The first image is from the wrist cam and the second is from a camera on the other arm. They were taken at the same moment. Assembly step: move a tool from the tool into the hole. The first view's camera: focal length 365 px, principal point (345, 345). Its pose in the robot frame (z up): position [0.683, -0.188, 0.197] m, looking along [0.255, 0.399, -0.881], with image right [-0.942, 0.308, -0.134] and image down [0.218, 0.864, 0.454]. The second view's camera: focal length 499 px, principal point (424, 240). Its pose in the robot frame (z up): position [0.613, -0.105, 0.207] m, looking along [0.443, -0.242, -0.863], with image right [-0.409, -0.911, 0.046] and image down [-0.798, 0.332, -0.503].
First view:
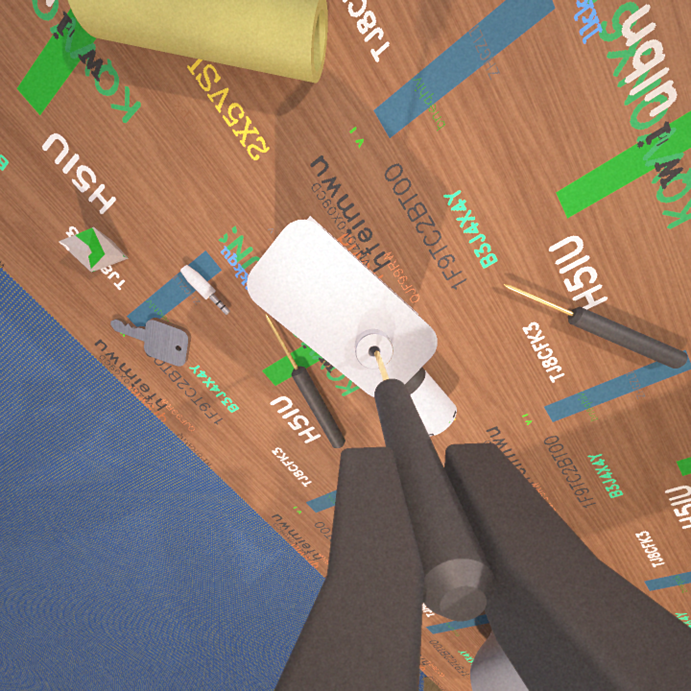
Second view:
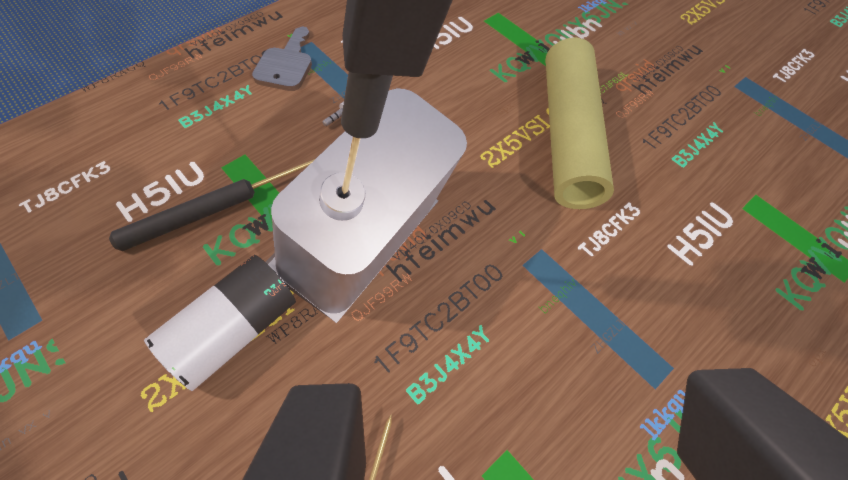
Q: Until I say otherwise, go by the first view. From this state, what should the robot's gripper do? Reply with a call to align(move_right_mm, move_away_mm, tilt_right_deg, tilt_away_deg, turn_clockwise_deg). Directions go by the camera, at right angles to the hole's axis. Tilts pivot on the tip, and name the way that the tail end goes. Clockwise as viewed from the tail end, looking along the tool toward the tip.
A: align(-0.7, 0.0, 0, 0, 0)
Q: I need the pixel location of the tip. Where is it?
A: (376, 351)
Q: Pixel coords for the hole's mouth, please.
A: (374, 351)
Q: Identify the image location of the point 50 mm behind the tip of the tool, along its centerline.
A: (396, 409)
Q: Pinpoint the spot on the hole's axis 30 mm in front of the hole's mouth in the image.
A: (384, 380)
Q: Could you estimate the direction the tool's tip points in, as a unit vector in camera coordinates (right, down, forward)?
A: [-0.02, -0.29, 0.96]
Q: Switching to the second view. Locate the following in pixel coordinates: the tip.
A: (344, 193)
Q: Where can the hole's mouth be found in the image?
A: (343, 191)
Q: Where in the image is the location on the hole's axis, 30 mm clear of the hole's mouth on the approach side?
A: (353, 143)
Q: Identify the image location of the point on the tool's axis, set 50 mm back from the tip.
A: (364, 100)
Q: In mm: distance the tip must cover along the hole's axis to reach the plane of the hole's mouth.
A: 0.2 mm
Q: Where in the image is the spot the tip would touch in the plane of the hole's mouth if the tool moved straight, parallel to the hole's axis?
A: (344, 193)
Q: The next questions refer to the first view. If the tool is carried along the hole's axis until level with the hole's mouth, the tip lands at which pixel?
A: (376, 351)
